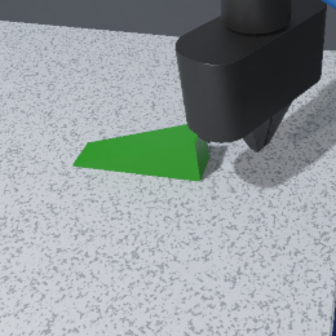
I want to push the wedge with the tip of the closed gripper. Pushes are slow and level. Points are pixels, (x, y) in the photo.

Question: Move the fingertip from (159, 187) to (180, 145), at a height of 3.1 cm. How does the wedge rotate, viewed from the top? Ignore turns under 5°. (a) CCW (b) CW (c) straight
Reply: a
